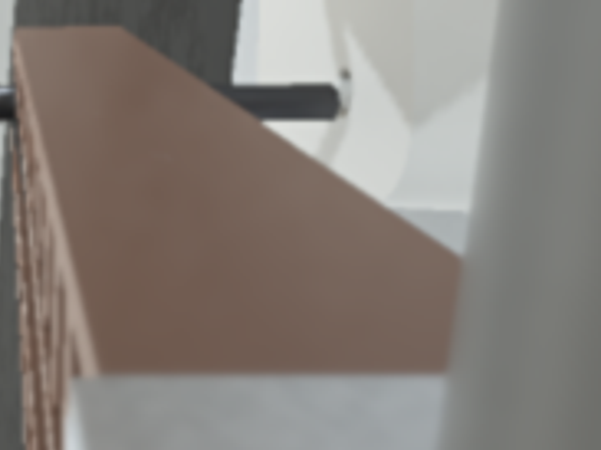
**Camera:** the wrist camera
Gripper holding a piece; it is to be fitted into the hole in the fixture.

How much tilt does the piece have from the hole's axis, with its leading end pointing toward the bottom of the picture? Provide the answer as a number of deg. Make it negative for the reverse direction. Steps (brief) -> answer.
Leading end at (335, 102)
30 mm back along its center line: (35, 103)
If it were straight, that would be at (36, 84)
The difference has a component of 19.0 px toward the bottom of the picture
At about 9.98 px/mm, that's 19.0 / 9.98 = 1.9 mm
Its back end leans asin(1.9 / 30) = 4° that way, so its leading end points toward the top of the picture
=> -4
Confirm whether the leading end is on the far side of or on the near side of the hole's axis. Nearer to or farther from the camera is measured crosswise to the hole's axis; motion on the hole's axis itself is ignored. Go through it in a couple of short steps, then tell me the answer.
Leading end at (335, 102), hole at (343, 92)
Gap along the axis ≈ 1.4 mm
Pushed straight in, it lands at (349, 103)
Its miss has a component of 6.6 px to the near side
Scale that way ≈ 3.6 px/mm
Offset = 6.6 / 3.6 = 1.8 mm
=> Near side
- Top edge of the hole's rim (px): (344, 70)
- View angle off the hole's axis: 70°
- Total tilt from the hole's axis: 4°
